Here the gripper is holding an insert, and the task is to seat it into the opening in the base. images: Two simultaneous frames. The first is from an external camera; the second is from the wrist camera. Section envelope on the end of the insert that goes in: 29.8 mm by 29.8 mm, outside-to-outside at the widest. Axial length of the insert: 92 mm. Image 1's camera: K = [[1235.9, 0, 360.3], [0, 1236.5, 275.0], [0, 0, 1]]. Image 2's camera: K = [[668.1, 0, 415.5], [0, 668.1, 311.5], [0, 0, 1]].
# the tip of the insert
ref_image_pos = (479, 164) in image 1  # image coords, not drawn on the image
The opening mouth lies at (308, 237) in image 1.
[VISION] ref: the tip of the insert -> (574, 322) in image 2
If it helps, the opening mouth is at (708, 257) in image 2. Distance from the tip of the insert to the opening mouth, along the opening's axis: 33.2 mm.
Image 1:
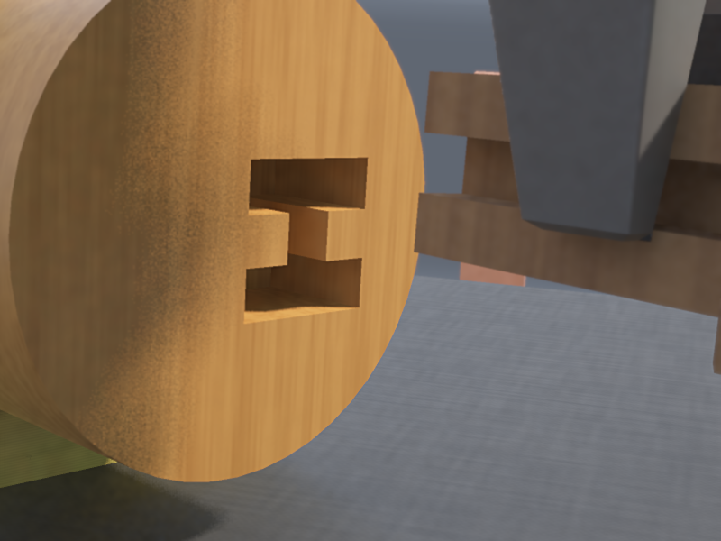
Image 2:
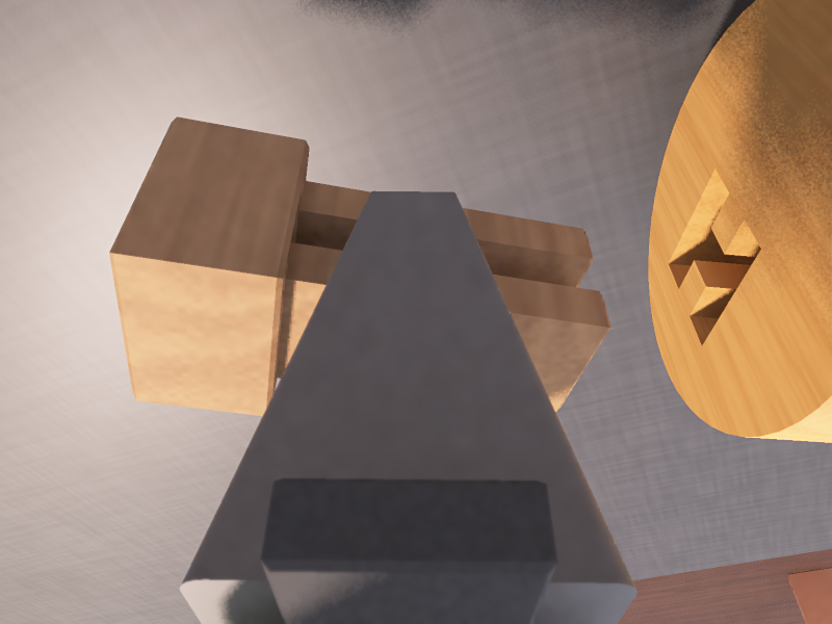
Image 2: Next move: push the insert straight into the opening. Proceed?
Not yet. Tilt the insert's back end 4 deg toward the bottom of the picture and 4 deg further from the camera, pivoting on its leading end. Move the insert 17.4 mm toward the top of the picture and 7.0 mm further from the camera. Then guide it straight in.
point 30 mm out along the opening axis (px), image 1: (427, 261)
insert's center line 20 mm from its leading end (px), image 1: (568, 176)
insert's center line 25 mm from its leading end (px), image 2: (466, 306)
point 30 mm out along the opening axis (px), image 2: (585, 246)
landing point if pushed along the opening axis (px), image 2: (715, 333)
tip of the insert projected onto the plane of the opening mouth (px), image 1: (344, 148)
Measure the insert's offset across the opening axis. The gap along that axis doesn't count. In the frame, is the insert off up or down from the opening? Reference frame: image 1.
up
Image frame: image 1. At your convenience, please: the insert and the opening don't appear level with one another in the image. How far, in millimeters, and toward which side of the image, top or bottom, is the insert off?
Toward the top, 17.8 mm
